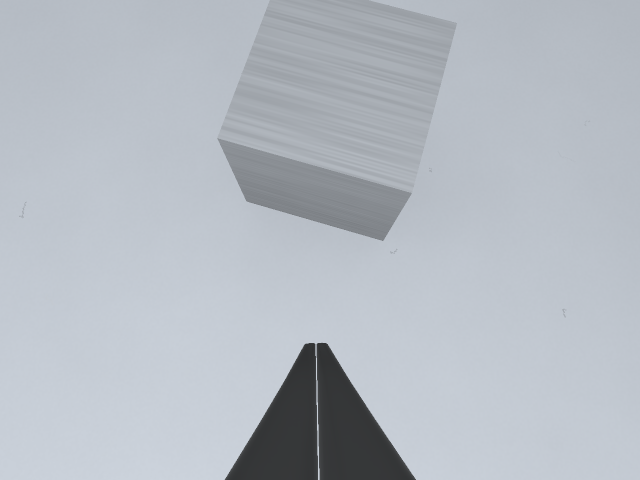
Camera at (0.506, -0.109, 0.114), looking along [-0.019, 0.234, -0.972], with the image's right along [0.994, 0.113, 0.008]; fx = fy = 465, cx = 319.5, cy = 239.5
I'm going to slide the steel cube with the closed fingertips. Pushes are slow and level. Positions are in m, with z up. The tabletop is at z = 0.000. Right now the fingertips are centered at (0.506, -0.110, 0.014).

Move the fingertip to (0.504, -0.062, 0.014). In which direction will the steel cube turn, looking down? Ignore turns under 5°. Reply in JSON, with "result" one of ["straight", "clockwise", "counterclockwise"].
{"result": "straight"}
